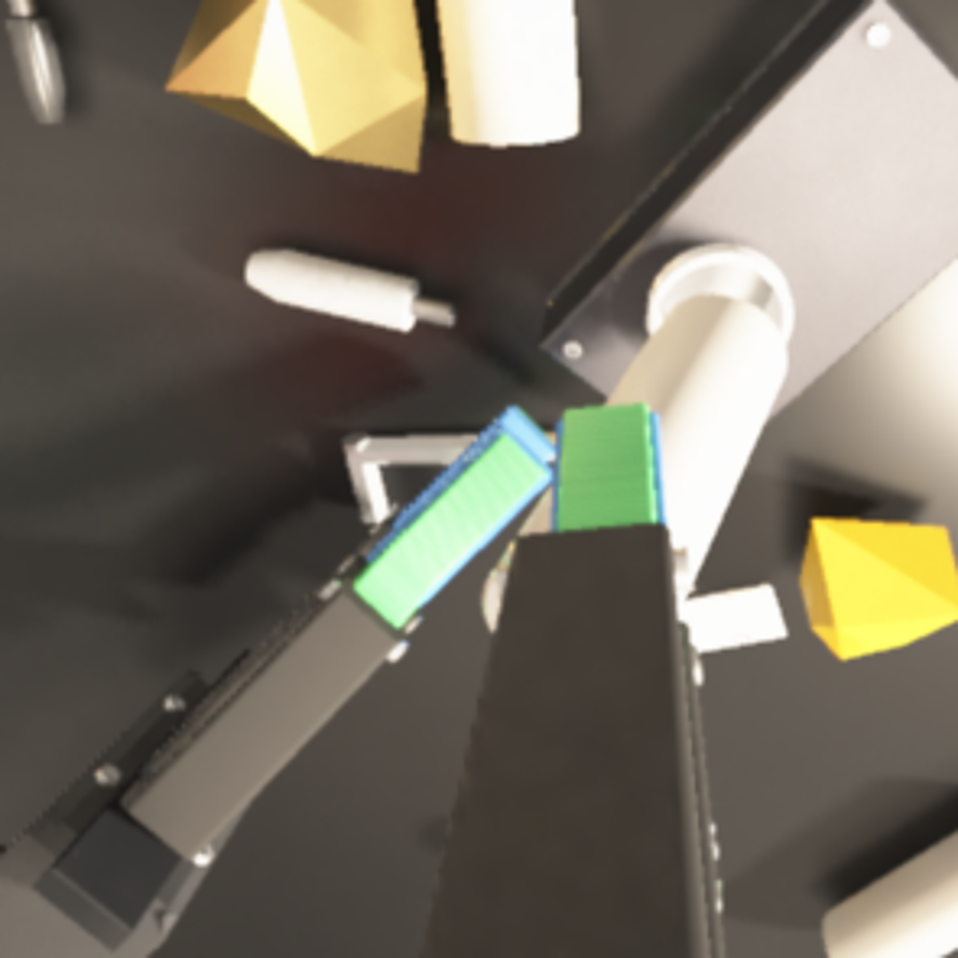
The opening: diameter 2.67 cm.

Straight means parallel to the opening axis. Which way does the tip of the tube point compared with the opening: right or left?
Right
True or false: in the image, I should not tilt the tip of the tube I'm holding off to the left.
False
